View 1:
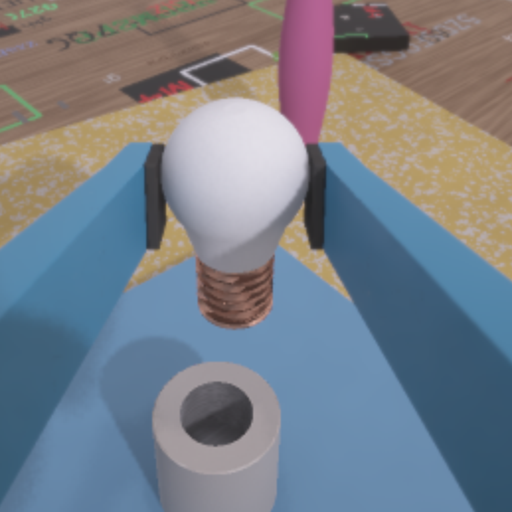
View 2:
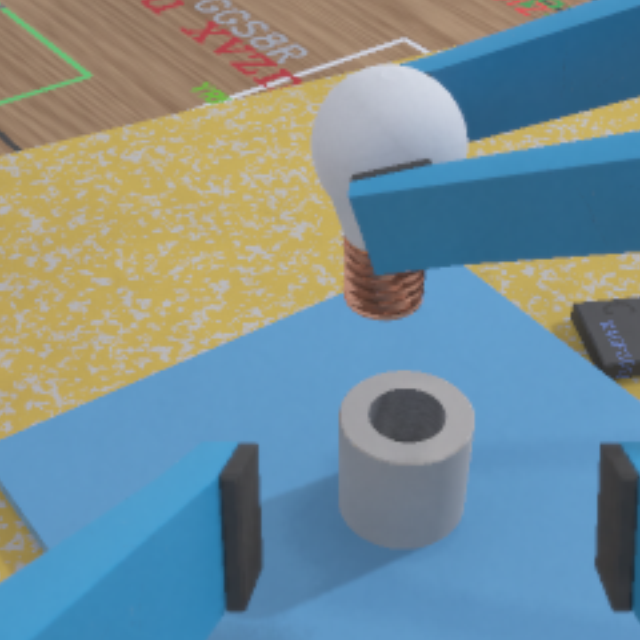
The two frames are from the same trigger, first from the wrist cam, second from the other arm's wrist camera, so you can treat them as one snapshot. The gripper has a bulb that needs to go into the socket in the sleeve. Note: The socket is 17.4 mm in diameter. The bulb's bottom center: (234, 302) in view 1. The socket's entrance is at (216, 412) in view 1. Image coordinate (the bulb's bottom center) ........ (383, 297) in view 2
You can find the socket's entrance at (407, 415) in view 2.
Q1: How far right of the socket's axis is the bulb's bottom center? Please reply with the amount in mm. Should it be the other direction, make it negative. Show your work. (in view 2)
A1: Bottom at (383, 297), socket at (407, 415)
Gap along the axis ≈ 29.8 mm
Pushed straight in, it lands at (379, 400)
Its miss has a component of 28.8 px left
Scale that way ≈ 4.46 px/mm
Offset = 28.8 / 4.46 = 6.5 mm
Final answer: -6.5

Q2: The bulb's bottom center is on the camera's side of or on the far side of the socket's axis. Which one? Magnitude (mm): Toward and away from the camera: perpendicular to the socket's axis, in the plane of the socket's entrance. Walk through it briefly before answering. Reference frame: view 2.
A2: View 2: bottom at (383, 297), socket at (407, 415)
View 1: bottom at (234, 302), socket at (216, 412)
Let g be the gap along the axis, d the offset away from view 2's camera, and s the offset to the right in view 2
s ≈ -6.4 mm
In view 2 it looks 24.1 mm out along the axis: 0.71 g + 0.7 d + 0.01 s = 24.1
In view 1 it looks 4.6 mm across the axis (right is positive): 1.0 d - 0.06 s = 4.6
Solving: g = 29.9 mm, d = 4.2 mm
Final answer: far side, 4.2 mm
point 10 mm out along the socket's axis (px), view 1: (215, 385)
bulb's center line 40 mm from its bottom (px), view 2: (390, 123)
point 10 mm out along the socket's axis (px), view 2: (409, 382)
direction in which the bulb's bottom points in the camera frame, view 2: [-0.06, 0.70, 0.71]
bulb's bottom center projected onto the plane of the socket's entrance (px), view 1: (234, 389)
